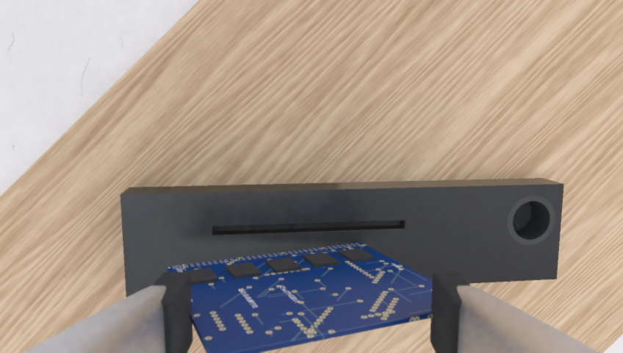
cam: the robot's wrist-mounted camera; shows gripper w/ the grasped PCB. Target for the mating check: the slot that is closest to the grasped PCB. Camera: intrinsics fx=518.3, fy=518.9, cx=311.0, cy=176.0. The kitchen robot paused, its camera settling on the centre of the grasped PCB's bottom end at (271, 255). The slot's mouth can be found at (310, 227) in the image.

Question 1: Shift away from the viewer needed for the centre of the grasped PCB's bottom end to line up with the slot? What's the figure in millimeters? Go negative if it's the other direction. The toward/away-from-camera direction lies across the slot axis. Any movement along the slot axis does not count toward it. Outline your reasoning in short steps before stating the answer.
Leading end at (271, 255), slot at (310, 227)
Gap along the axis ≈ 12.1 mm
Pushed straight in, it lands at (269, 245)
Its miss has a component of 3.5 px away from the viewer
Scale that way ≈ 2.46 px/mm
Offset = 3.5 / 2.46 = 1.4 mm
Answer: -1.4
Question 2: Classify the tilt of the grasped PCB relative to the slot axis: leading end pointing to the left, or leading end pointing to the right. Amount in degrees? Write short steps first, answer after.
Leading end at (271, 255)
50 mm back along its center line: (329, 304)
If it were straight, that would be at (281, 310)
The difference has a component of 47.3 px to the right
At about 3.63 px/mm, that's 47.3 / 3.63 = 13.0 mm
Its back end leans asin(13.0 / 50) = 15° that way, so its leading end points to the left
Answer: 15 degrees left
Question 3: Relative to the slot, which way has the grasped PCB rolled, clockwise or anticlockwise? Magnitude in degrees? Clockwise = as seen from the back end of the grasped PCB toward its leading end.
0 degrees
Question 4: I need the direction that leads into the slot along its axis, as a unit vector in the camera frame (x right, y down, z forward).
[-0.13, -0.15, 0.98]
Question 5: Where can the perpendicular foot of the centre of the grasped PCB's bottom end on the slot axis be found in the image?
(315, 236)
